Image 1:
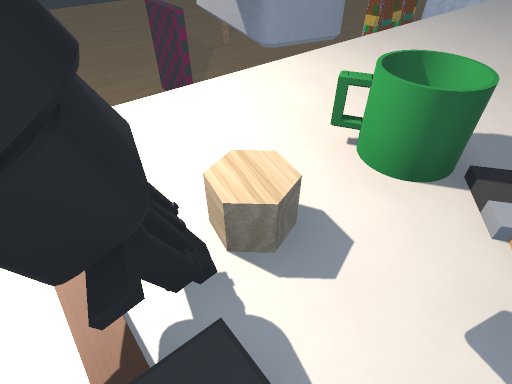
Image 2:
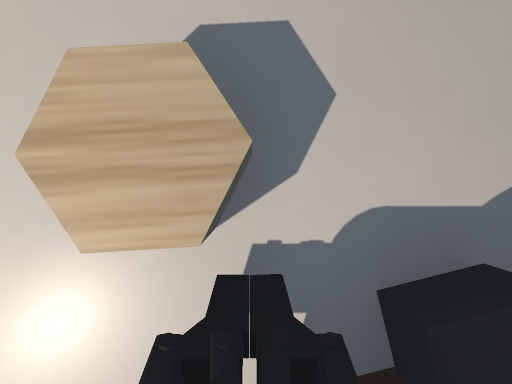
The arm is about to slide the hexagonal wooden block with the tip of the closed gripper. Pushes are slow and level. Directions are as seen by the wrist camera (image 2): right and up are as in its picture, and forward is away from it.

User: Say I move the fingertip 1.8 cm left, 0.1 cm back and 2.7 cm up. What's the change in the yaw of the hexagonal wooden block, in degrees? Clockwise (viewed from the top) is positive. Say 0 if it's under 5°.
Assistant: 0

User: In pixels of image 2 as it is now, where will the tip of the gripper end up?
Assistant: (197, 211)

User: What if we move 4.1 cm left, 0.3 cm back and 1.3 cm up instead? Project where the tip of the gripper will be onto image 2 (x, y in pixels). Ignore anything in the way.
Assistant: (130, 253)

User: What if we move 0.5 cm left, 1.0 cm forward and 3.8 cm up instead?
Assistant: (236, 180)

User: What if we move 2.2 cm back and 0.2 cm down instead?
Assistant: (248, 315)
